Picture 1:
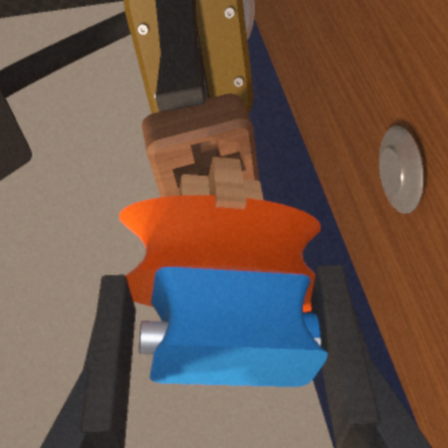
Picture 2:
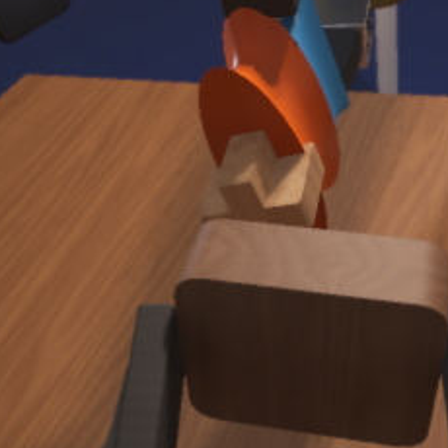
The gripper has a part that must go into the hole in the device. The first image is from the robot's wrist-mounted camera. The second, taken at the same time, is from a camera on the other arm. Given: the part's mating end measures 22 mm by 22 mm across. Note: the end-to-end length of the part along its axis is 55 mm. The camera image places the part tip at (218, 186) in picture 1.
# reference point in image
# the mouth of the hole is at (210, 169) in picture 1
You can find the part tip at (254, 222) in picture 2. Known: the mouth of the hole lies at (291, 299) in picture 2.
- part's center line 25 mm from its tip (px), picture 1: (225, 255)
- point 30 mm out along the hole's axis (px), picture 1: (231, 237)
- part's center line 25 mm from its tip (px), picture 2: (276, 139)
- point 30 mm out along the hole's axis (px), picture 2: (317, 197)
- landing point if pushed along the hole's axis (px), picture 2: (230, 292)
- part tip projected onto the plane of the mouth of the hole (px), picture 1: (204, 143)
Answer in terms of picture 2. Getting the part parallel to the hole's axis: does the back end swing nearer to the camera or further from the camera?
further
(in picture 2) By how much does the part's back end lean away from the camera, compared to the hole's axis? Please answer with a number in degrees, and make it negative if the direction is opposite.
-8
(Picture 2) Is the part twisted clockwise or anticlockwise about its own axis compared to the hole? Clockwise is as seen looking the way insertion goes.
clockwise
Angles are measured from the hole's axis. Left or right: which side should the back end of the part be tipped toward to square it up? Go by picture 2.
Right
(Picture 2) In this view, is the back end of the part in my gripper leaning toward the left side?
Yes
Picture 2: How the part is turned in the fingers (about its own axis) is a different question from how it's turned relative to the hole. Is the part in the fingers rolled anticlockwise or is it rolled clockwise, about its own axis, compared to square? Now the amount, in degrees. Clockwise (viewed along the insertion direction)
12° clockwise
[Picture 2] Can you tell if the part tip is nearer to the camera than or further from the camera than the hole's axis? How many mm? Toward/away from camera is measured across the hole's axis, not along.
2.6 mm further
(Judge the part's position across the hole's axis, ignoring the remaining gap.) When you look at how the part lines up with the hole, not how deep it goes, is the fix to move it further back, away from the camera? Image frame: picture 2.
No
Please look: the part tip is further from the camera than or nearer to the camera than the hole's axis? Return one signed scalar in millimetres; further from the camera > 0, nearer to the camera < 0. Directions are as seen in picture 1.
-10.9
